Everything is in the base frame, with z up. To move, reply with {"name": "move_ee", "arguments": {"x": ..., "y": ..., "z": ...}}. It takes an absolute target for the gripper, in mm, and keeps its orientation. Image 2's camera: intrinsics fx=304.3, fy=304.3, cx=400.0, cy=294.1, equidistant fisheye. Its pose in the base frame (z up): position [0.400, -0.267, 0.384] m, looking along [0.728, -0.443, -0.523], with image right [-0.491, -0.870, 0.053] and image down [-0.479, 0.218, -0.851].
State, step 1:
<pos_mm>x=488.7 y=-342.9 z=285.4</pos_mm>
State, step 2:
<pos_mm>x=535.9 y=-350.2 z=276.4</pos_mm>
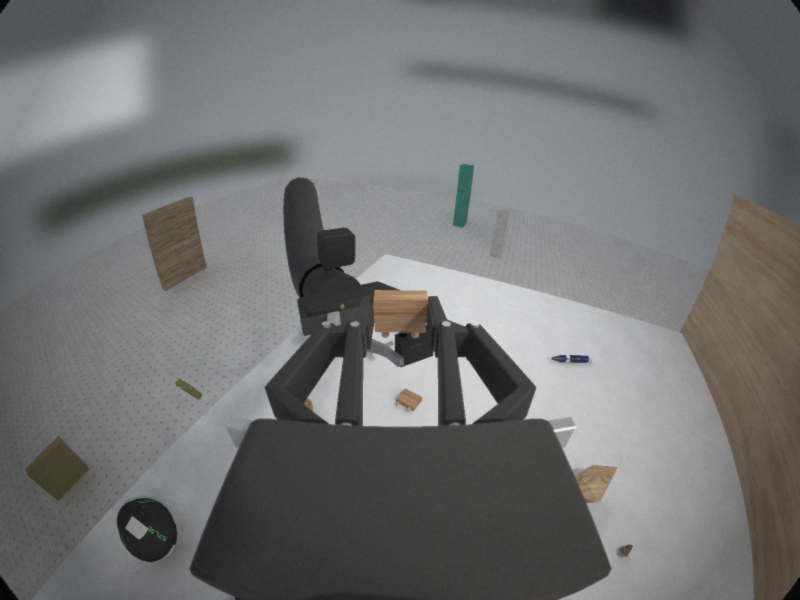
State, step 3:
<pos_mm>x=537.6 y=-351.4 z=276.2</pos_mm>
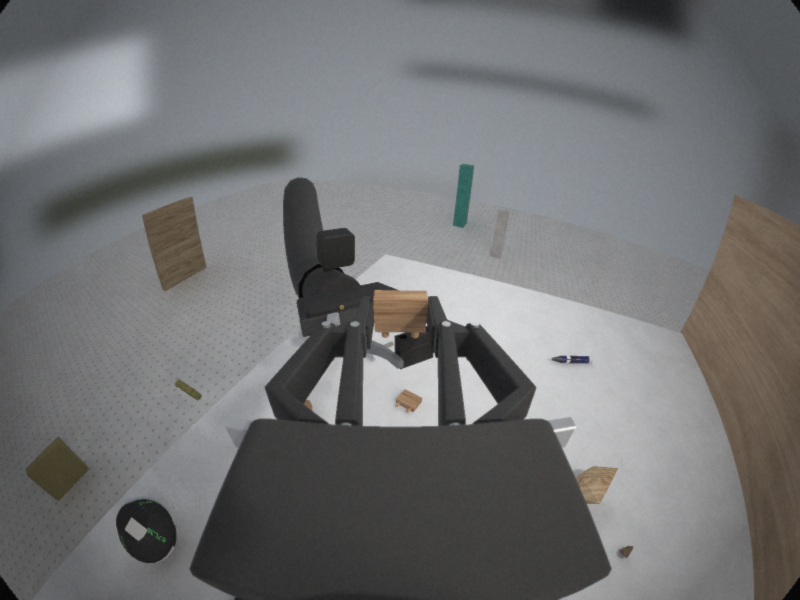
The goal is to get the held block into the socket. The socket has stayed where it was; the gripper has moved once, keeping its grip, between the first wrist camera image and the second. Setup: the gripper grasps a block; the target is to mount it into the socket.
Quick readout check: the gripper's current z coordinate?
276.2 mm
